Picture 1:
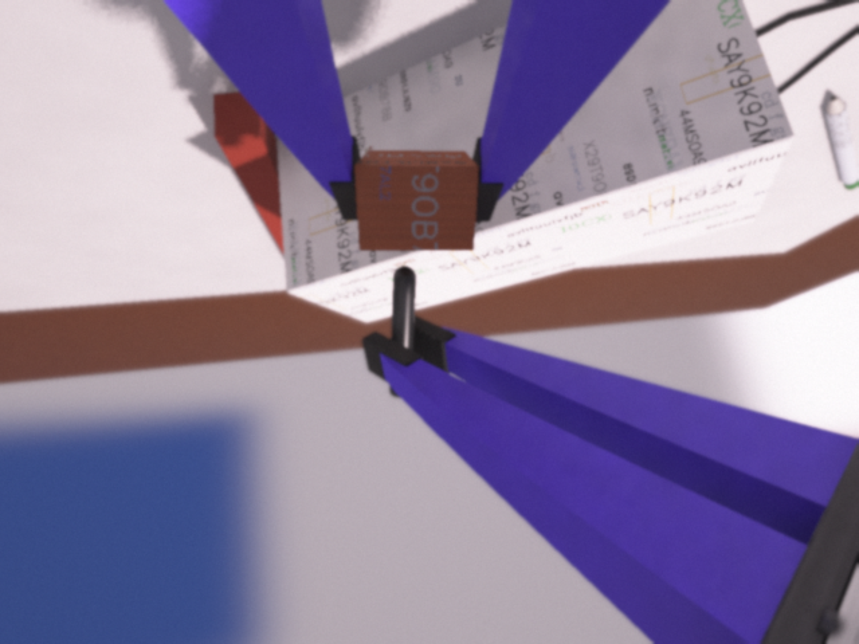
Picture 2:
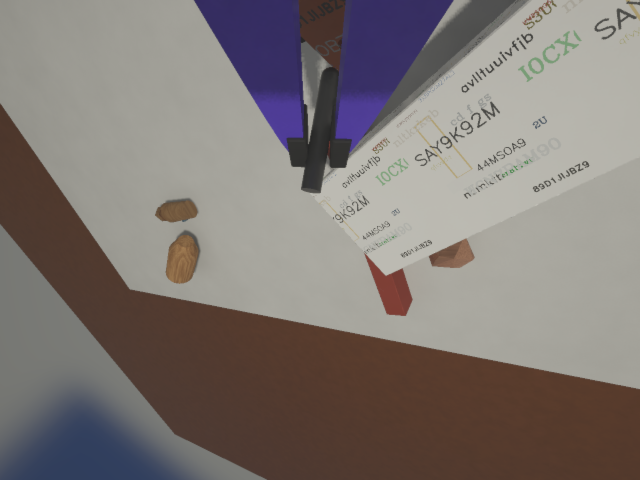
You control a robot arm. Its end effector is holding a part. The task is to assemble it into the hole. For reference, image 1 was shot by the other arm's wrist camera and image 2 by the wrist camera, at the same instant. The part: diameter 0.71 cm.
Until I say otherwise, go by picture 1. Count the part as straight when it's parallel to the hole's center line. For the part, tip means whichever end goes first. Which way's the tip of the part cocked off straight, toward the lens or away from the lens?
Toward

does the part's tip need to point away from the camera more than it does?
yes

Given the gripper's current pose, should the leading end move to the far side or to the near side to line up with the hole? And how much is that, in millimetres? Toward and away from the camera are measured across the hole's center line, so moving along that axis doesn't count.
far side, 3 mm

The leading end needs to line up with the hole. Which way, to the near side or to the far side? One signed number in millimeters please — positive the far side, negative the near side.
3

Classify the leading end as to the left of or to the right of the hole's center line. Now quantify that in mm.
left, 3 mm

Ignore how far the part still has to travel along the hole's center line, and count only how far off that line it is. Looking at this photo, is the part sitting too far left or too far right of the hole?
It's sitting too far left.

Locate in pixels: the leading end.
(405, 266)

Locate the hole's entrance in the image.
(415, 227)

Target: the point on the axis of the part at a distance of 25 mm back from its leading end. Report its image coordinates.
(402, 340)

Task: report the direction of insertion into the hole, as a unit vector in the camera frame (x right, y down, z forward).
[0.01, -0.91, -0.41]

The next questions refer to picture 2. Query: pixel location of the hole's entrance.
(348, 45)

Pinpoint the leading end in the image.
(332, 68)

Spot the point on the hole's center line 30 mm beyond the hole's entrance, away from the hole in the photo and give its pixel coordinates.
(333, 120)

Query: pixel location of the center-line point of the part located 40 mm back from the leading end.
(313, 177)

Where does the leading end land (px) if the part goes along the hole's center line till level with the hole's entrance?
(337, 42)

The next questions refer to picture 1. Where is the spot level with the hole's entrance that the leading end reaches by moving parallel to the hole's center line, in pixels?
(404, 230)

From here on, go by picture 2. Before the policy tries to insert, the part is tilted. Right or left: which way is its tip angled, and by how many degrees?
Left, 2 degrees

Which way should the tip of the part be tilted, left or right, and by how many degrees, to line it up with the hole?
Right, 2 degrees
